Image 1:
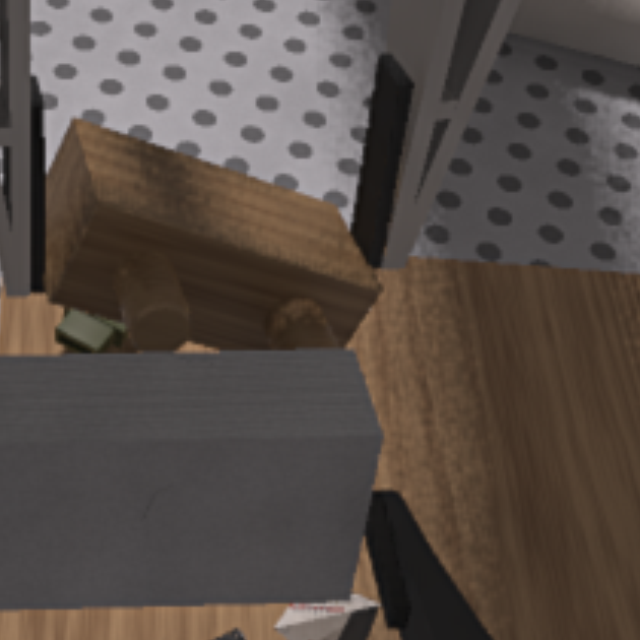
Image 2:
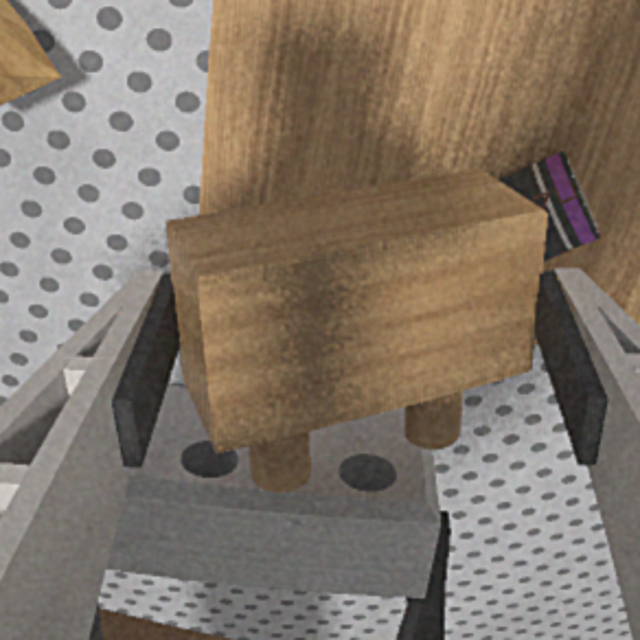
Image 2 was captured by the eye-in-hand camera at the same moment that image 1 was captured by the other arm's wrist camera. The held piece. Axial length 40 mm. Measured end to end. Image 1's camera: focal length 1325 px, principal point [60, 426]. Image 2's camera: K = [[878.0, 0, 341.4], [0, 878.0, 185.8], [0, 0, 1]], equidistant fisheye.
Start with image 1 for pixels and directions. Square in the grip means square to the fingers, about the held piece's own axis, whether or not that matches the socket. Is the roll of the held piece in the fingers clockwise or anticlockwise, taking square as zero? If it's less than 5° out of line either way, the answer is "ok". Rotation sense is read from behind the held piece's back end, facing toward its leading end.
anticlockwise
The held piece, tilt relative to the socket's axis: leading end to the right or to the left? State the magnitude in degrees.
right, 5°
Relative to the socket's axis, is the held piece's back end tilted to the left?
yes
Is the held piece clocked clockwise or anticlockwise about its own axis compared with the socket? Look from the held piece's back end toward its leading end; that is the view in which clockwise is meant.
anticlockwise
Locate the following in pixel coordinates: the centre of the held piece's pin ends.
[241, 354]
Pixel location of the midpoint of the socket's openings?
[168, 391]
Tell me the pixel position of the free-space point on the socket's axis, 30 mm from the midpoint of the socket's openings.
[149, 270]
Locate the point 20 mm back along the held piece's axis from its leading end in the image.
[210, 275]
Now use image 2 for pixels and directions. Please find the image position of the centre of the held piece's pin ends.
[358, 455]
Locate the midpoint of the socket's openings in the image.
[288, 466]
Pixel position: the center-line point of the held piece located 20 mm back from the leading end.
[358, 345]
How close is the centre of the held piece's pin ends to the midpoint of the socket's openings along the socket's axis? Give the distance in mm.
5 mm
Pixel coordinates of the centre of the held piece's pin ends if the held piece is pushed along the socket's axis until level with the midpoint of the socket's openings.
[355, 480]
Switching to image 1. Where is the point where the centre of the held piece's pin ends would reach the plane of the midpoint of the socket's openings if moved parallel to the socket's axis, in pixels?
[246, 377]
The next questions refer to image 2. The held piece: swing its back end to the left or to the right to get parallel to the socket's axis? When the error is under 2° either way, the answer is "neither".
right
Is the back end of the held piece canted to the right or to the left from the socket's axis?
left
